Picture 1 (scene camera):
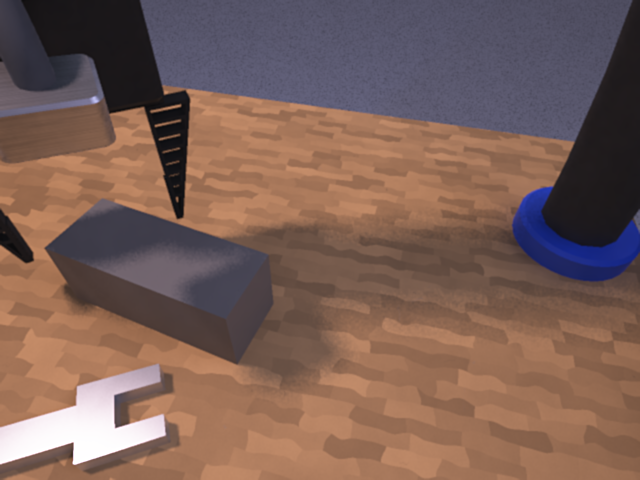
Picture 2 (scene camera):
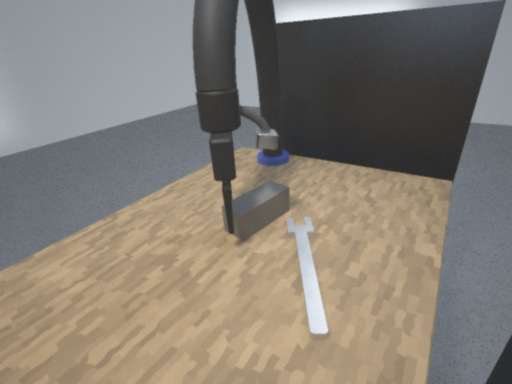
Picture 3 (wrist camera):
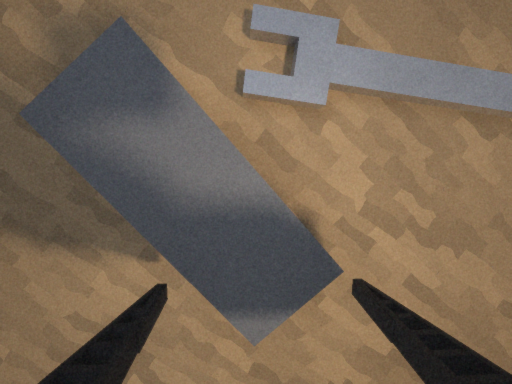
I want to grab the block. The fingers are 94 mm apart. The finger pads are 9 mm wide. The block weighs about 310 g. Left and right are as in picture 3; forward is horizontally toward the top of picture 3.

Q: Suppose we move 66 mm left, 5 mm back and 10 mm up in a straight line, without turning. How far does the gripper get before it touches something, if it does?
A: About 34 mm
